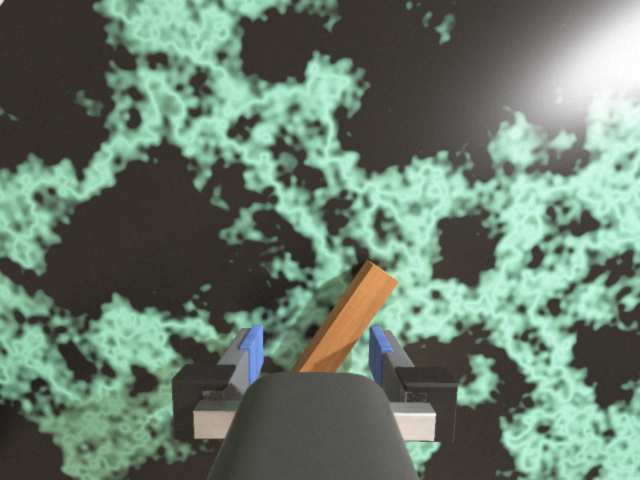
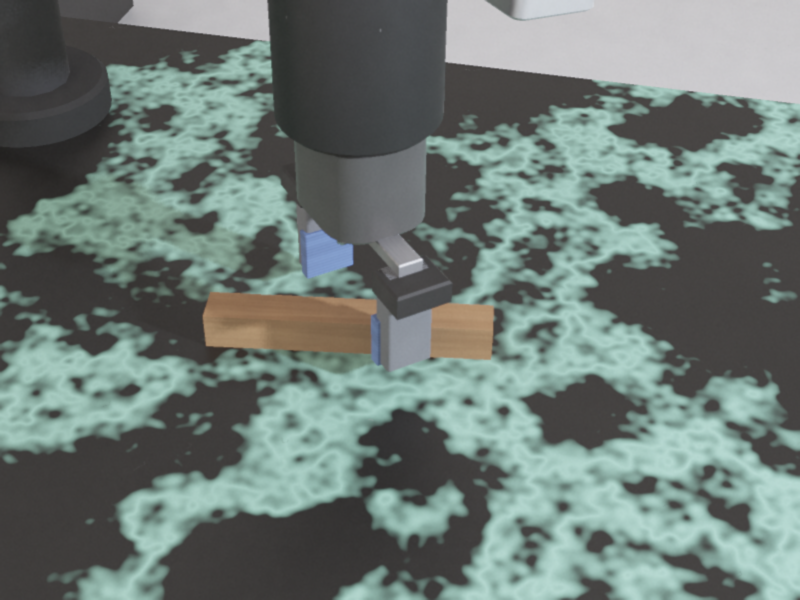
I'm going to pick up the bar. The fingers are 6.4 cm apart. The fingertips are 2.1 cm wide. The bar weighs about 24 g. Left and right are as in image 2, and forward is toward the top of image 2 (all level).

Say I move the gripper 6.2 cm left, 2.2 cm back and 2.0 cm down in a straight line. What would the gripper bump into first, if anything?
The table
